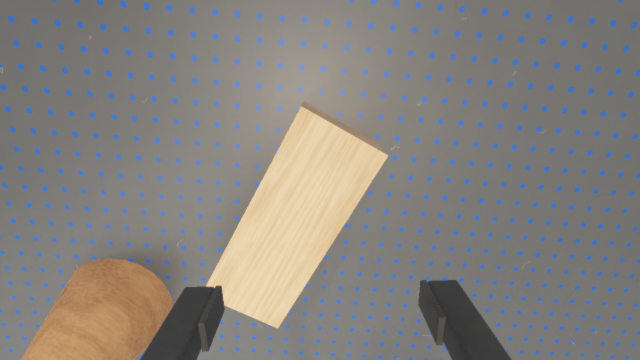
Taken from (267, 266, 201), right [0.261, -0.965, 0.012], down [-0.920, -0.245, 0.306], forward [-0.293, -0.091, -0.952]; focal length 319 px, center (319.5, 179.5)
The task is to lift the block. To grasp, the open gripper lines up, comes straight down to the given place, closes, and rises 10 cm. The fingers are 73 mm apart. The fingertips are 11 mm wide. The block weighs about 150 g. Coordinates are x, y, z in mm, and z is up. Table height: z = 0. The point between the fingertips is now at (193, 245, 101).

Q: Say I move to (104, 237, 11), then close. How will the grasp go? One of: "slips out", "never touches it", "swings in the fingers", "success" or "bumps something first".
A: never touches it
